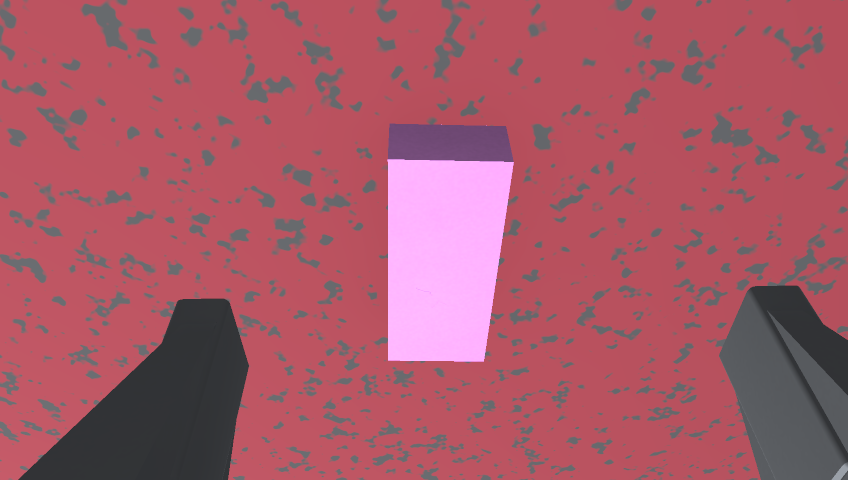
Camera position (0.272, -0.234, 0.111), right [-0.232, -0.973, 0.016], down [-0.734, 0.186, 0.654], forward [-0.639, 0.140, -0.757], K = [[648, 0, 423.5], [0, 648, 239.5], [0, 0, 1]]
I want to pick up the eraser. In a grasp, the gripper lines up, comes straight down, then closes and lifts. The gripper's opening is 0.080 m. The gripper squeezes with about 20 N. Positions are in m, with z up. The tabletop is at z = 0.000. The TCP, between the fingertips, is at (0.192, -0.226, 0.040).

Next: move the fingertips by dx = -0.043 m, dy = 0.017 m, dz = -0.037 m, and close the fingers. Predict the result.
It's held firmly, and lifts cleanly.

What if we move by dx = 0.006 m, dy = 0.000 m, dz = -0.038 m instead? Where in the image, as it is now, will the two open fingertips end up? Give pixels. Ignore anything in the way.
(265, 171) and (663, 162)

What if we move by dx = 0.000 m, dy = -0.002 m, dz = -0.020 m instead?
(274, 247) and (703, 238)

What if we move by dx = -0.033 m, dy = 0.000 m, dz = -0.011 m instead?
(315, 395) and (700, 386)
